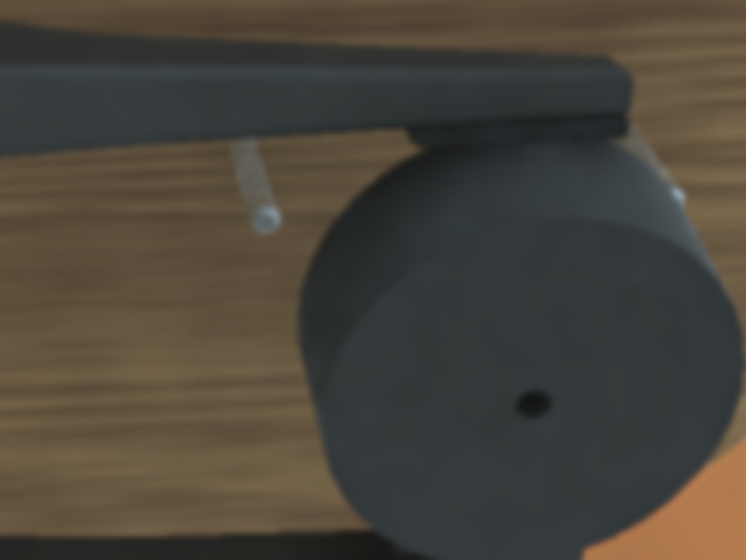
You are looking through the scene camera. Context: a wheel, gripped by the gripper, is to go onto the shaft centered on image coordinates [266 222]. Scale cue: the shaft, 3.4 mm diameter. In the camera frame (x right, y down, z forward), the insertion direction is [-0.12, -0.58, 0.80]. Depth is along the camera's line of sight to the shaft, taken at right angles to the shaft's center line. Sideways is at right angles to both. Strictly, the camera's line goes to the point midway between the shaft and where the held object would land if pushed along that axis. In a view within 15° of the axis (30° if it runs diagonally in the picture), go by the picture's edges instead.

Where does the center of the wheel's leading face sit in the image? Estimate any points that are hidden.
(495, 302)

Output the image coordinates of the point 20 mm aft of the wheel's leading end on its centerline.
(532, 401)

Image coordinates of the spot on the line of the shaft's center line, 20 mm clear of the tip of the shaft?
(289, 296)

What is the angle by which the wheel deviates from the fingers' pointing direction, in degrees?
90 degrees

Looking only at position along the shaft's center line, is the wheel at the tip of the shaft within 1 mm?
no

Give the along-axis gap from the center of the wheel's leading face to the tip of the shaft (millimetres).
13 mm

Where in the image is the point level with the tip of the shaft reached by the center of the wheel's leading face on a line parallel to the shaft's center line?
(472, 256)

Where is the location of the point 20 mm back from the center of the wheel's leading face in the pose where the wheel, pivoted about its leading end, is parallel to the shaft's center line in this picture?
(535, 383)

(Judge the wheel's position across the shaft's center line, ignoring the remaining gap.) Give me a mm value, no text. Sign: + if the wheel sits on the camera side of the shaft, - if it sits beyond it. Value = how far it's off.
-16

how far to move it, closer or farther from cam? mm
closer, 16 mm

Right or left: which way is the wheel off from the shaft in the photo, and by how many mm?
Right, 22 mm

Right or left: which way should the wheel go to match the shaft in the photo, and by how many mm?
Left, 22 mm

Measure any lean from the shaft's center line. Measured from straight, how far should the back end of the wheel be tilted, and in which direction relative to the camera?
6°, toward the camera

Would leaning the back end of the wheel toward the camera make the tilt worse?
No

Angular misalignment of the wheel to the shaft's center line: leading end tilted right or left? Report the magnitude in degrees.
right, 3 degrees

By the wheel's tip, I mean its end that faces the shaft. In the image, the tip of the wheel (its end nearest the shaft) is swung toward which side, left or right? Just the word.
right

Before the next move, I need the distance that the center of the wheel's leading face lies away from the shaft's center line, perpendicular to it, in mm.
27 mm
